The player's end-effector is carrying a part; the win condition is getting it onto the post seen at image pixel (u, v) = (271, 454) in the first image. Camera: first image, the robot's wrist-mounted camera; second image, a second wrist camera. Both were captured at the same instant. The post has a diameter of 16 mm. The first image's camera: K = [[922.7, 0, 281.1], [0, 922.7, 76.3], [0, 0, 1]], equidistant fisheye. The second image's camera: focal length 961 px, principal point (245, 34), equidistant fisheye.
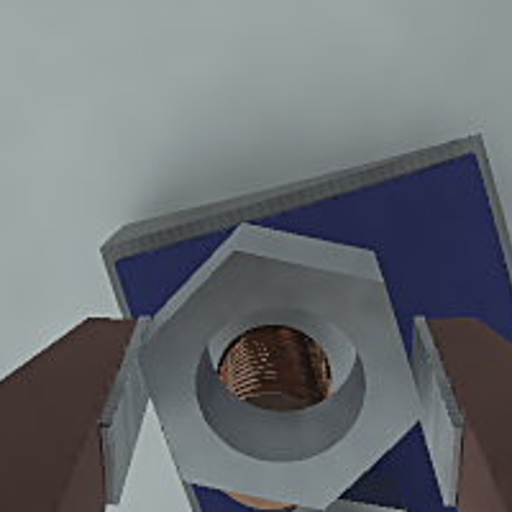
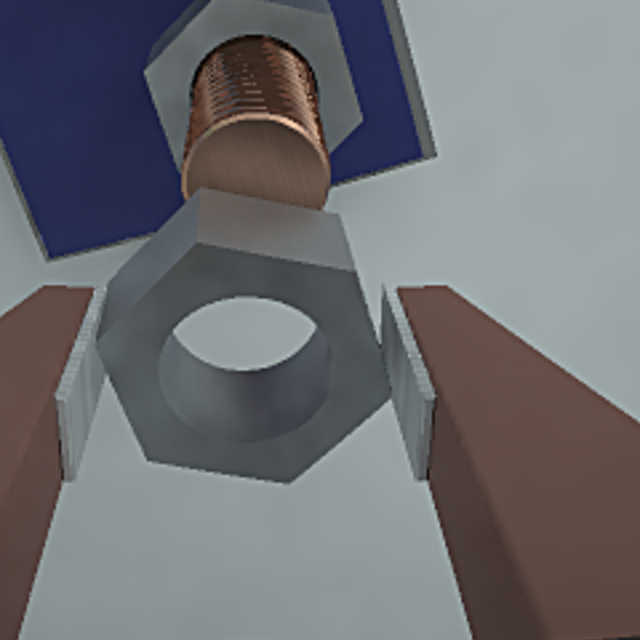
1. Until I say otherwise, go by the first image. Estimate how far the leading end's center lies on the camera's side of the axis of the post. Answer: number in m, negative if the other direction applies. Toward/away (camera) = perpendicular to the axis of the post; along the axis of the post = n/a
0.0142

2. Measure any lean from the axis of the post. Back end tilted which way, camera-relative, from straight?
Away from the camera.

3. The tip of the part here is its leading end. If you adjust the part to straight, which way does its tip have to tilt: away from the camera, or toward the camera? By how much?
Away from the camera, 2 degrees
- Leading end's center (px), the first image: (283, 343)
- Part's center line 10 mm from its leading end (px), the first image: (281, 374)
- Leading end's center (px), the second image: (243, 305)
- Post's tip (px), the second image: (256, 184)
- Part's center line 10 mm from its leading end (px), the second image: (245, 353)
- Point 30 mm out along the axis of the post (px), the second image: (260, 344)
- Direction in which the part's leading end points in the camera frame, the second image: [-0.02, -0.22, 0.97]
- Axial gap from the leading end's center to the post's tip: 0.0007 m
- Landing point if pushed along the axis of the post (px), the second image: (243, 302)
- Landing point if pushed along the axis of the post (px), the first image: (282, 341)

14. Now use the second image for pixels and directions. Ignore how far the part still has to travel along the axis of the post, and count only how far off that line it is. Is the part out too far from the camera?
Yes
